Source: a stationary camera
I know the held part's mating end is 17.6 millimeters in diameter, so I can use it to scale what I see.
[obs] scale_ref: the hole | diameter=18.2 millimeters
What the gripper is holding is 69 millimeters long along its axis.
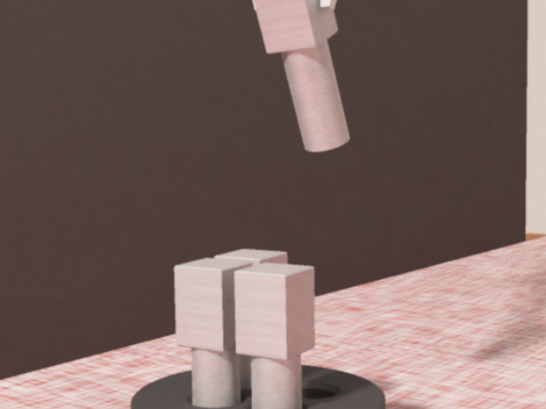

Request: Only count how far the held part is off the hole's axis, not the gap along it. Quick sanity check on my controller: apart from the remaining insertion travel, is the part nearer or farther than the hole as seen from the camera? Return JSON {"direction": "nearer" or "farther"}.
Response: {"direction": "farther"}

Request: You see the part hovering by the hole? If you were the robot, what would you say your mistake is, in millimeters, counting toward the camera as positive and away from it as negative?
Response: -19 mm

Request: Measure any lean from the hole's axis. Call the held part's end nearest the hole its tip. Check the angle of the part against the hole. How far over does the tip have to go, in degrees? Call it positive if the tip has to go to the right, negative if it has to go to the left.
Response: -12°

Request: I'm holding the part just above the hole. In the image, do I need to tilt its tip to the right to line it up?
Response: No

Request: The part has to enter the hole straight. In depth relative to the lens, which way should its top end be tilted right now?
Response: Away from the lens

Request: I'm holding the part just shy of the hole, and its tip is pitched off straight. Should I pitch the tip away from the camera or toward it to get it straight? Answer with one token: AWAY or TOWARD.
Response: TOWARD

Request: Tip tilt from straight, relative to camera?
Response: 16° away from the camera.

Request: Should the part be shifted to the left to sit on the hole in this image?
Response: Yes

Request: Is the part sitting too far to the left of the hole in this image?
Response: No
